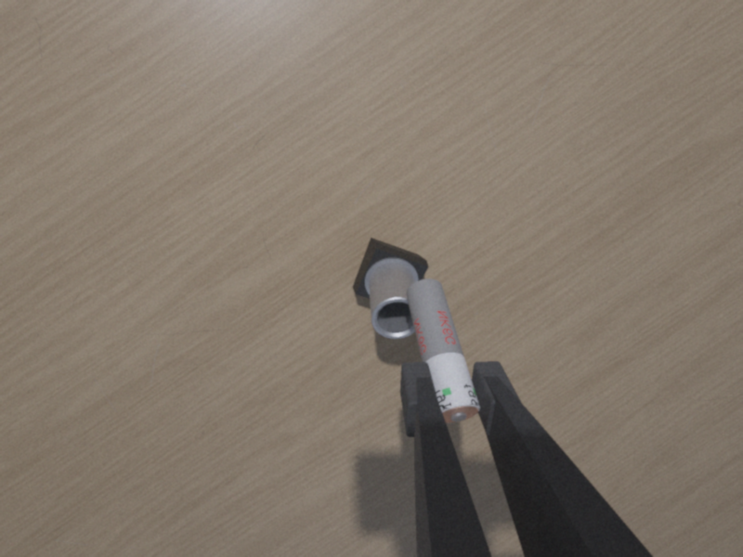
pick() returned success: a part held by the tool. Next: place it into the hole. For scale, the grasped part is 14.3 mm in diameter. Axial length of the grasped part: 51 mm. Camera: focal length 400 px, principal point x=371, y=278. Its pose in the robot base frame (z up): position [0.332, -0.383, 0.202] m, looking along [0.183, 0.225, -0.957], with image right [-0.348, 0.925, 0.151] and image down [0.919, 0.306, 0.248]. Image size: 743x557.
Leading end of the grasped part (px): x=424, y=289
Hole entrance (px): x=396, y=319
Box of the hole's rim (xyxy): [377, 303, 416, 334]
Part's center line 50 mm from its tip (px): x=458, y=414
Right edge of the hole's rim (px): x=416, y=315
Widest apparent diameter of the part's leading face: 37 px
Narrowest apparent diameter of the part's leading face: 21 px
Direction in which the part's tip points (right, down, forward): [-0.13, -0.77, 0.63]
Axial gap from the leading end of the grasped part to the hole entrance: 3.7 mm
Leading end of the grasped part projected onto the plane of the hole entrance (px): x=422, y=284
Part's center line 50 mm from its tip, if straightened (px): x=449, y=385
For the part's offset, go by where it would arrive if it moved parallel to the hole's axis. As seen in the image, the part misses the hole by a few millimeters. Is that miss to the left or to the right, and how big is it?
To the right, 13.1 mm
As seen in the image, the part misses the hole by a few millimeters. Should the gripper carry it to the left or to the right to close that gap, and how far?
To the left, 13.1 mm
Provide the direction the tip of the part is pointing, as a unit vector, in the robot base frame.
[-0.55, -0.22, -0.81]
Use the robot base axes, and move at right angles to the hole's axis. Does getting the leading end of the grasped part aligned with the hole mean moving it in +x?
Yes
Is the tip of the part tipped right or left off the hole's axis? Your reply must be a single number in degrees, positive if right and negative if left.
-2
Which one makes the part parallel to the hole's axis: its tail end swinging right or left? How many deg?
Left, 2°
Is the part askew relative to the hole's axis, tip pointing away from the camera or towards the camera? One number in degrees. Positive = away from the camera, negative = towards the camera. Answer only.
-20
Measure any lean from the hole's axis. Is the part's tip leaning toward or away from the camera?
It's leaning toward the camera.
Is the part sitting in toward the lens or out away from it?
in
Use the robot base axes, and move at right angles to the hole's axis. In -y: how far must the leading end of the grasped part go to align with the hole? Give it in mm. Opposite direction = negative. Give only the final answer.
2.6
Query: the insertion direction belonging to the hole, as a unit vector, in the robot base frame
[-0.32, 0.00, -0.95]
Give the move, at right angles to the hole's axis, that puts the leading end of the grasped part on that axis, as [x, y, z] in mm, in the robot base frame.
[18.5, -2.6, -6.2]
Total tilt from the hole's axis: 20°
